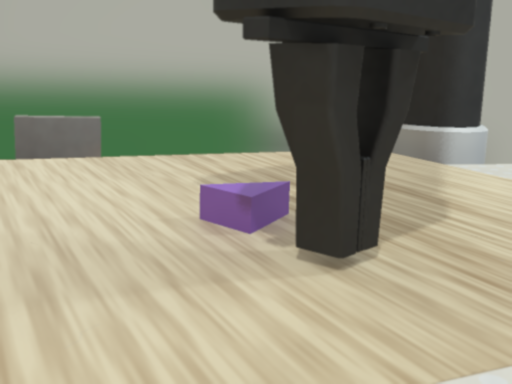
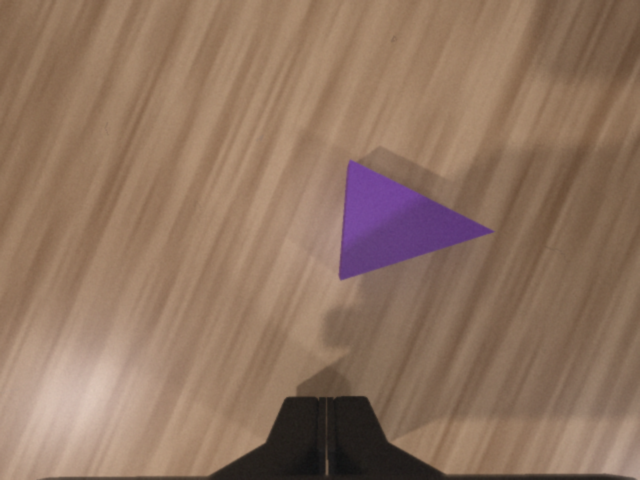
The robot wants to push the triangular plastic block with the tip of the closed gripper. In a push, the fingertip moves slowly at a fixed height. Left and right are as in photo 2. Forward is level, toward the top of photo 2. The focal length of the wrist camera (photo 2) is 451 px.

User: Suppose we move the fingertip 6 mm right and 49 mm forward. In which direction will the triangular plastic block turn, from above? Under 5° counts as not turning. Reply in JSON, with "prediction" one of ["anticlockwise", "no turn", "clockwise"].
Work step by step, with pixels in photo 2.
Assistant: The push goes from (326, 430) to (347, 254).
In photo 2, it goes mostly up.
The center of mass is at (390, 224).
The push's line passes left of the center of mass.
Pushing up, left of the center of mass, turns it clockwise.
Answer: {"prediction": "clockwise"}

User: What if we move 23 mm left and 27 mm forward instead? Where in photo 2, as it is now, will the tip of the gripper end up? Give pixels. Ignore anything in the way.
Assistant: (245, 332)

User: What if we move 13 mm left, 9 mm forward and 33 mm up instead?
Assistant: (263, 457)
